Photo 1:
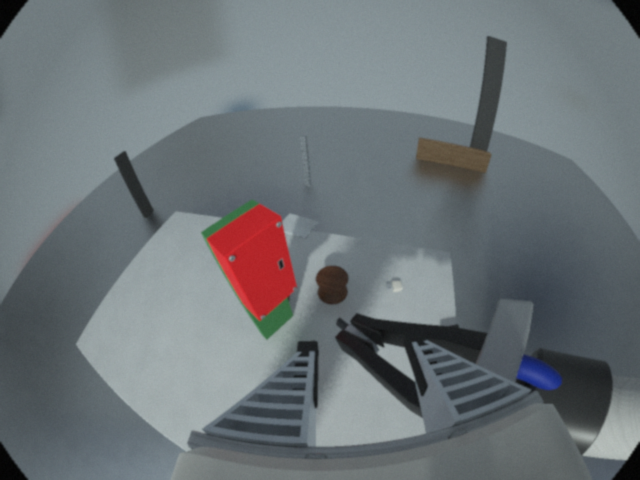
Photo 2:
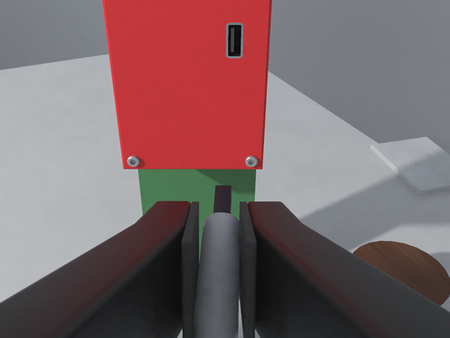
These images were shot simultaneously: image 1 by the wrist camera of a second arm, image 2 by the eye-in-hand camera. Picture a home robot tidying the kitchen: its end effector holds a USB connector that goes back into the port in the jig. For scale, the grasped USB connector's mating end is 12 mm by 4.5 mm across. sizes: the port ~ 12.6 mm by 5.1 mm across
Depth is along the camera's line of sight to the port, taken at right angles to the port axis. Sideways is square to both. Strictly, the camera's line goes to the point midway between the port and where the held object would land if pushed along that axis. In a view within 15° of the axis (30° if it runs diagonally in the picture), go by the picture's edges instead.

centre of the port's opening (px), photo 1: (281, 264)
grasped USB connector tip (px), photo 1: (337, 320)
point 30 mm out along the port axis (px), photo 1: (300, 279)
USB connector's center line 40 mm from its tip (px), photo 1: (369, 347)
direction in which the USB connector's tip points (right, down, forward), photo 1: [-0.72, -0.52, 0.47]
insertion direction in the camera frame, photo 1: [-0.74, -0.44, 0.51]
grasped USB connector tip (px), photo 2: (223, 201)
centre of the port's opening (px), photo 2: (234, 40)
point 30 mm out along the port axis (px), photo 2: (236, 68)
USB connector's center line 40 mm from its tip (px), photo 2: (216, 325)
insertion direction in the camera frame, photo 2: [-0.01, -0.54, 0.84]
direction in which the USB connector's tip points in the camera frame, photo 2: [0.04, -0.61, 0.80]
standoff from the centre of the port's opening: 80.9 mm
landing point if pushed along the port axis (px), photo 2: (222, 86)
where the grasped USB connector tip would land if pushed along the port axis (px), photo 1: (281, 277)
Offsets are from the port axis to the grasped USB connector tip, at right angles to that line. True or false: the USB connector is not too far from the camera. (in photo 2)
False
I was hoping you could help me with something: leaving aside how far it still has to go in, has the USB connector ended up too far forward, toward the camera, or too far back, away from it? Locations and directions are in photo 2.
back
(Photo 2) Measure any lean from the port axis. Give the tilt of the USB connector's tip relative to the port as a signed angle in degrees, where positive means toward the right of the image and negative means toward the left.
+3°
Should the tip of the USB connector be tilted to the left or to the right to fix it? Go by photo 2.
The tip should be tilted to the left.
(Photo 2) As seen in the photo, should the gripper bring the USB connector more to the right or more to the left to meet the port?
It should bring it more to the right.
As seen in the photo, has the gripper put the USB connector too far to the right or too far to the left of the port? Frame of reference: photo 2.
It has put it too far to the left.
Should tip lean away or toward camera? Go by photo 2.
away
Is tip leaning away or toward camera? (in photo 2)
toward
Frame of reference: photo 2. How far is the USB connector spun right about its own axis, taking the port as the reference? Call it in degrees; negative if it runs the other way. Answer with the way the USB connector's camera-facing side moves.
0
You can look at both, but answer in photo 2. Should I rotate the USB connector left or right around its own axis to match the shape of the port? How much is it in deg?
0°
